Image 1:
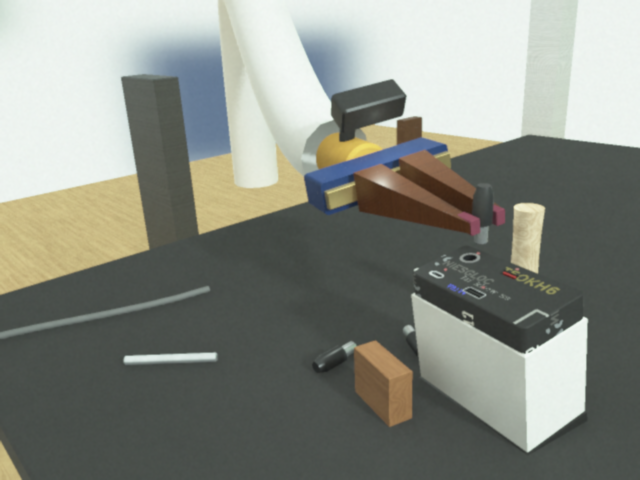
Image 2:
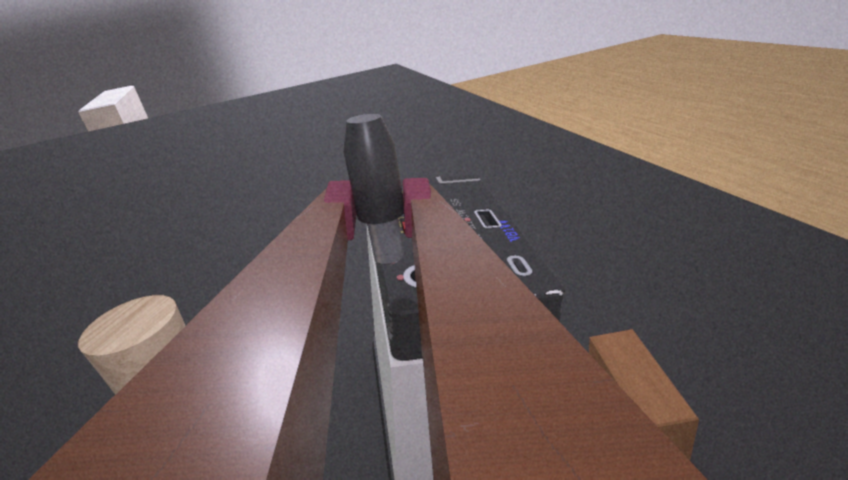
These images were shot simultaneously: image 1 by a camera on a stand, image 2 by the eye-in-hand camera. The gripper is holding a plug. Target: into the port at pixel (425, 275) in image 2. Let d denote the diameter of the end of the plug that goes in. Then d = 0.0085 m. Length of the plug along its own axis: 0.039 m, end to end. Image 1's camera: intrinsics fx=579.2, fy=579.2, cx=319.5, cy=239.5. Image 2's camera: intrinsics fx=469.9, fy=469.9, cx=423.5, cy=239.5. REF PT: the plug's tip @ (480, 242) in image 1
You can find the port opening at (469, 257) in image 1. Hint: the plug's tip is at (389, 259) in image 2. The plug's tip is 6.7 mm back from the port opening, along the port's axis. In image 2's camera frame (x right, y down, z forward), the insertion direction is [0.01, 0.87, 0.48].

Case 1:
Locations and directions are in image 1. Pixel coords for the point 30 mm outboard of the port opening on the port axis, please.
(467, 215)

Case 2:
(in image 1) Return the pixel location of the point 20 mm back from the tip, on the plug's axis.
(482, 214)

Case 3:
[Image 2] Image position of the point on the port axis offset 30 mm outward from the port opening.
(424, 176)

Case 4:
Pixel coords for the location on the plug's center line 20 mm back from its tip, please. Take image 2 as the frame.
(377, 192)

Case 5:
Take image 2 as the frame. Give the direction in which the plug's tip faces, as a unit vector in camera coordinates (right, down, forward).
[0.13, 0.88, 0.46]

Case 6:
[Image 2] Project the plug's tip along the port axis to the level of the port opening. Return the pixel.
(390, 279)

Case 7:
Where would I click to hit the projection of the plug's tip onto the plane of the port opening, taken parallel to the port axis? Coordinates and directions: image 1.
(481, 252)

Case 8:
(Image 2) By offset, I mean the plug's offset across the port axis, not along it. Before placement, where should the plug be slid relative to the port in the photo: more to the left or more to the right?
It should be slid more to the right.

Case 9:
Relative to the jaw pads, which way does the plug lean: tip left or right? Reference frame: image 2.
right

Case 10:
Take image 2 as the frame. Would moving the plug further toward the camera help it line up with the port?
No

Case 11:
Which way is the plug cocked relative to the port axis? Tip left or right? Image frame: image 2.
right

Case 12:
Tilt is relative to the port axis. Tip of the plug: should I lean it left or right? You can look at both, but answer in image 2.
Left.

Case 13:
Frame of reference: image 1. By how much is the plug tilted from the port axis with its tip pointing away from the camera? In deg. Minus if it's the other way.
-3

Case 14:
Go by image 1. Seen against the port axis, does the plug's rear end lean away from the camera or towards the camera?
away
